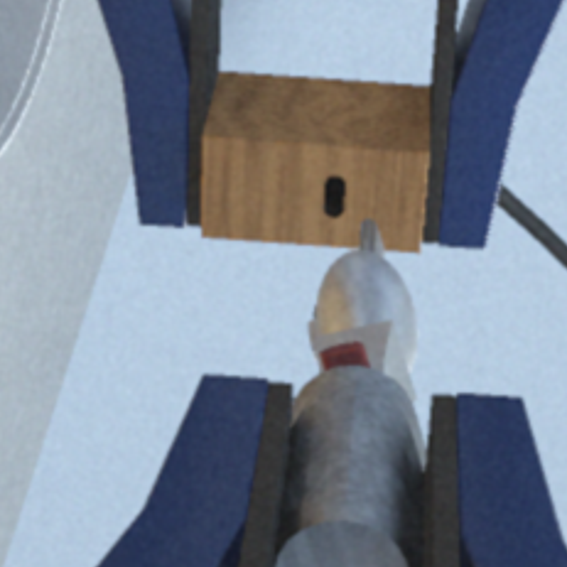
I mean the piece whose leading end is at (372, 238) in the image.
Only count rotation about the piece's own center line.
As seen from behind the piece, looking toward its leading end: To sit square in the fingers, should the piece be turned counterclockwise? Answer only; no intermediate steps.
no

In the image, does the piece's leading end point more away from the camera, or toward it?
away
